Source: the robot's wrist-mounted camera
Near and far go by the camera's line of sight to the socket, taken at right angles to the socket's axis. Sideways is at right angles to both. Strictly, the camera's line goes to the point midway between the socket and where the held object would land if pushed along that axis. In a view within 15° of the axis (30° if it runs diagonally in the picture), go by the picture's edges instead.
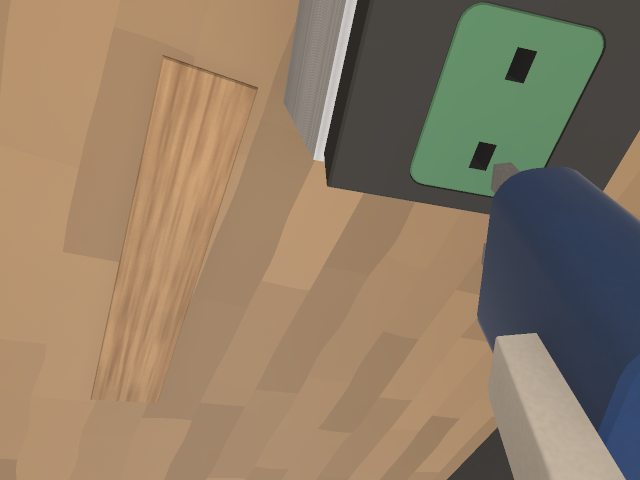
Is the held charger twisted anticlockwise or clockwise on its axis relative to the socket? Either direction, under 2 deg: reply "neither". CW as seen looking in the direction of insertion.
anticlockwise
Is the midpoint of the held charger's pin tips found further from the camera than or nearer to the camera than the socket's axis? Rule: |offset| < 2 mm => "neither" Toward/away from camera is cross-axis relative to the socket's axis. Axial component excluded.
further
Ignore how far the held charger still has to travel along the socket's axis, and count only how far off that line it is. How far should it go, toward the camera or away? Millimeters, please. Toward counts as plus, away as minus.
+16.0 mm
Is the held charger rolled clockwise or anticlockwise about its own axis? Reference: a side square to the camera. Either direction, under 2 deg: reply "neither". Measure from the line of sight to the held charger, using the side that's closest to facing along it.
clockwise
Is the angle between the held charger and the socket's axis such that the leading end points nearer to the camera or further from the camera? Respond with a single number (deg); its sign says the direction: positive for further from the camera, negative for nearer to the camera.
0
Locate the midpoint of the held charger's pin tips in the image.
(494, 215)
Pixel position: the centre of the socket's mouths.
(500, 113)
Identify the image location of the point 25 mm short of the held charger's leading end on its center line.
(538, 275)
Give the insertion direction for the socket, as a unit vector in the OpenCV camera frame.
[-0.03, -0.54, 0.84]
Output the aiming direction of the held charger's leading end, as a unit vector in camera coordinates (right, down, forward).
[-0.02, -0.53, 0.84]
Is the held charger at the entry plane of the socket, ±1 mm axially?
no
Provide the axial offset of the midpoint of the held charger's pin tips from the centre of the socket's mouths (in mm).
8.4
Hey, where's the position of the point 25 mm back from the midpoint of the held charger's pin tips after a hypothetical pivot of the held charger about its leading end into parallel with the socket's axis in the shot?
(538, 275)
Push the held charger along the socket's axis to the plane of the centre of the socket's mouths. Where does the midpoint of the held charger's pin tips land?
(483, 199)
